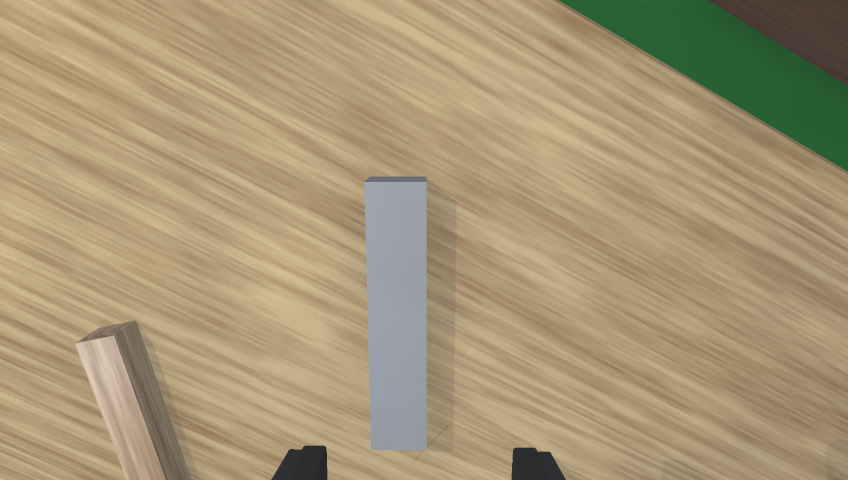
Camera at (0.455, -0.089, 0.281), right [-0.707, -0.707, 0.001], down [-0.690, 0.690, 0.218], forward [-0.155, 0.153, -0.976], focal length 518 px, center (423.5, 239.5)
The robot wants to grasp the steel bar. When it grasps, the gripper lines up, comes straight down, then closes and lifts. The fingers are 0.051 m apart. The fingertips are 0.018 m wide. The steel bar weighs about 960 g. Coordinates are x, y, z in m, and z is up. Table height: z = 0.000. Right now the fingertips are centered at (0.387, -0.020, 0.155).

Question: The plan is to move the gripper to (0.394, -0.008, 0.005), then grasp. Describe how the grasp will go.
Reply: It's held firmly, and lifts cleanly.

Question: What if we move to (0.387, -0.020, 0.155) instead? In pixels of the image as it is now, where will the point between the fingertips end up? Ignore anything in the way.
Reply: (419, 479)
